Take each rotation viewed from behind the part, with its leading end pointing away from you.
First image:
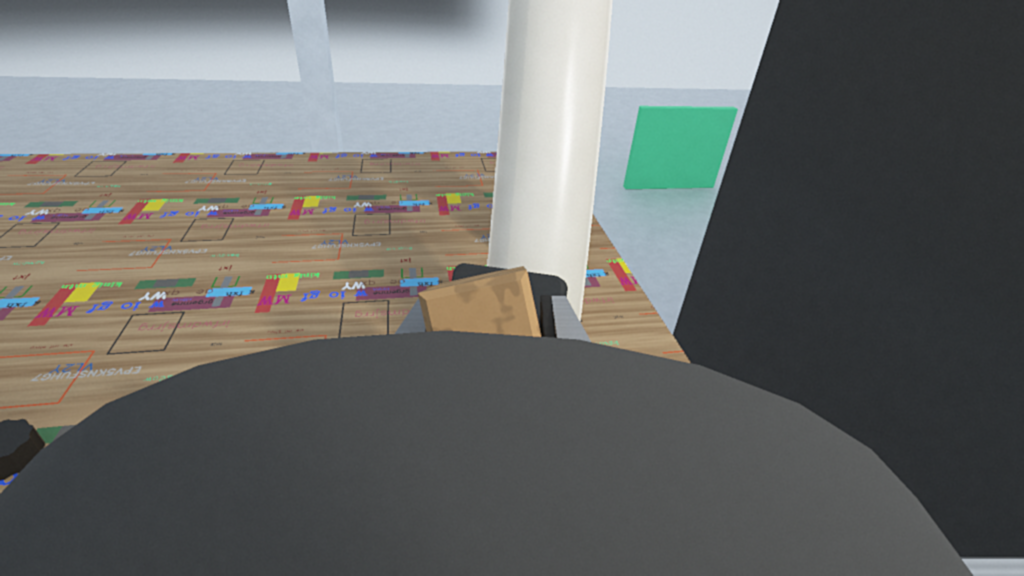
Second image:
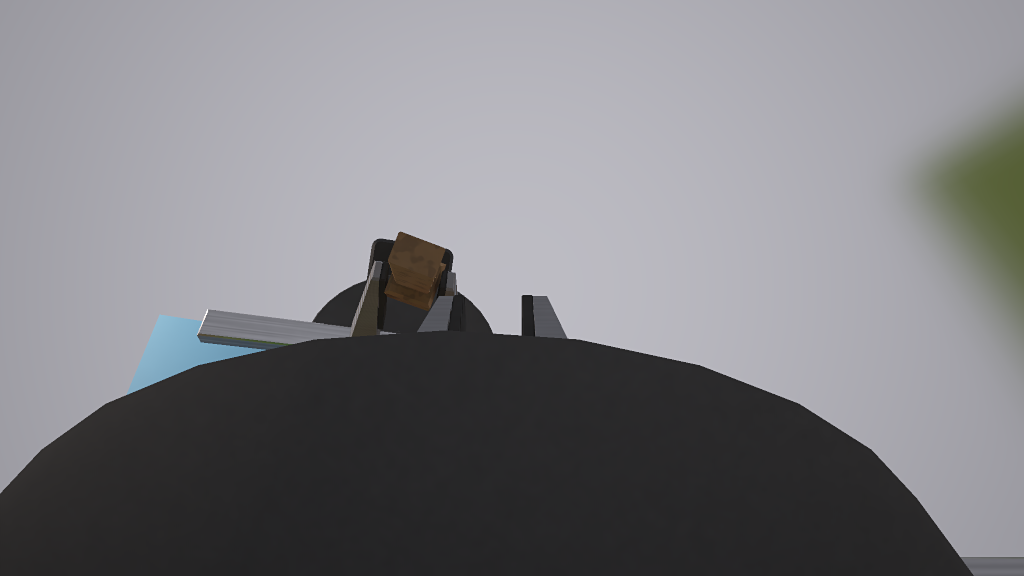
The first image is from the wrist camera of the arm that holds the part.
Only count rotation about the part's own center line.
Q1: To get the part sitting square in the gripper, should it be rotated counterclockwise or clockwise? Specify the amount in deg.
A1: 12° clockwise
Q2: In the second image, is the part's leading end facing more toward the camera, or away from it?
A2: toward
